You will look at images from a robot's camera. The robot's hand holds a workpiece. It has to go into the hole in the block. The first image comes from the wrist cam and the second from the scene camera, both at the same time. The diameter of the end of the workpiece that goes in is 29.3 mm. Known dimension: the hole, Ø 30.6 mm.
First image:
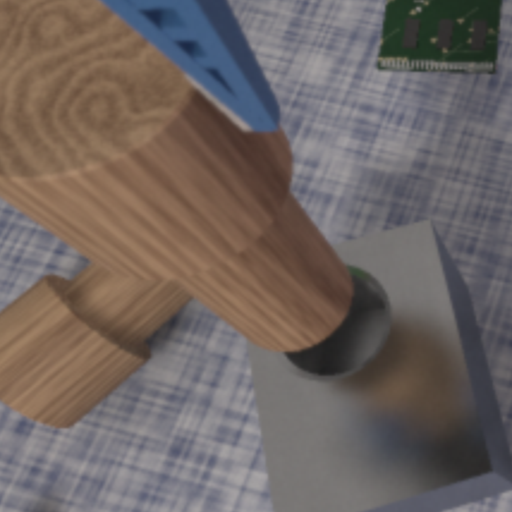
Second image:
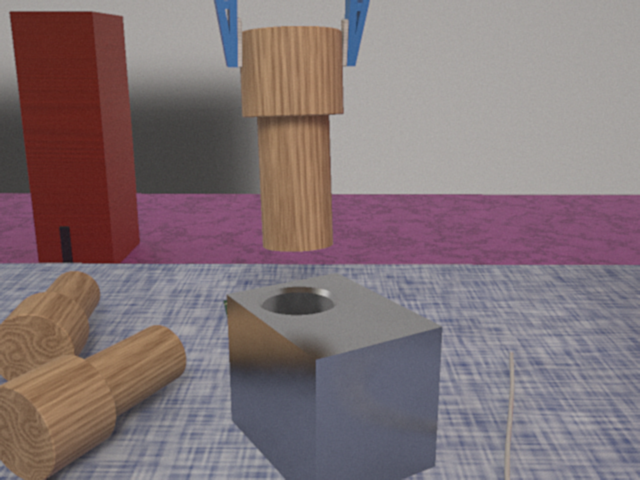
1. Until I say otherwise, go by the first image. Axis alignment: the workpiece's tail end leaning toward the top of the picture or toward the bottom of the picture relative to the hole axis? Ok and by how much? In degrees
Up, 5.7°

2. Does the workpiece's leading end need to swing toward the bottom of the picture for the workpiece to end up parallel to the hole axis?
No

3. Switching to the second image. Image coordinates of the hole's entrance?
(298, 300)

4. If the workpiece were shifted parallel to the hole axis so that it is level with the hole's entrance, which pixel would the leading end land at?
(298, 300)

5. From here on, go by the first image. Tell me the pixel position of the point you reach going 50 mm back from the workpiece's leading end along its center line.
(190, 190)

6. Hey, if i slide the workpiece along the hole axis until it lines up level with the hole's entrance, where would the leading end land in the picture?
(329, 324)

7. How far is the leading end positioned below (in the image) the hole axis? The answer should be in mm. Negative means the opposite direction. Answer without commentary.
1

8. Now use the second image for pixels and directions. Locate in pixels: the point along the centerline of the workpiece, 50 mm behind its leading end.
(293, 122)

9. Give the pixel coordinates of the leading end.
(298, 244)

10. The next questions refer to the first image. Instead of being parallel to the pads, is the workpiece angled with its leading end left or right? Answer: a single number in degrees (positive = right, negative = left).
0.1

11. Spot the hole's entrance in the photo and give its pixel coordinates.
(329, 321)

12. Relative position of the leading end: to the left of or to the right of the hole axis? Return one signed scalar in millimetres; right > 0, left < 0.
0

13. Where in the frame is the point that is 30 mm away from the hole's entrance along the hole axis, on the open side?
(286, 286)

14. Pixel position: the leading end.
(293, 296)
